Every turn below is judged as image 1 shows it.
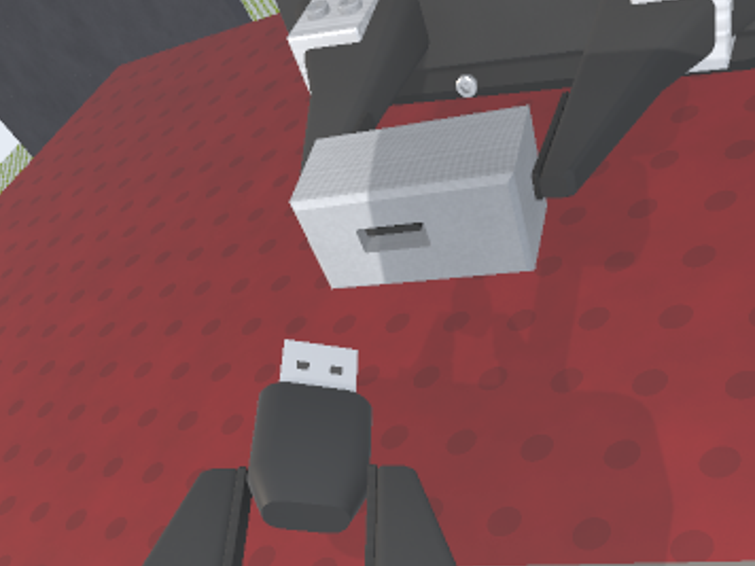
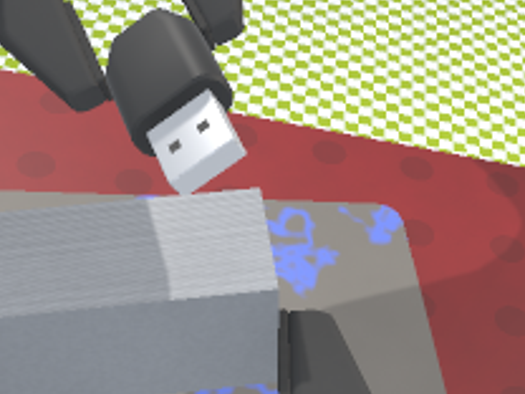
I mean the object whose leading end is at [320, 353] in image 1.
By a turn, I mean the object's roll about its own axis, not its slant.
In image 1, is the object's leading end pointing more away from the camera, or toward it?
Away
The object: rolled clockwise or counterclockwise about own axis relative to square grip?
Clockwise
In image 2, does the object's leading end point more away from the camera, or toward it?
Toward
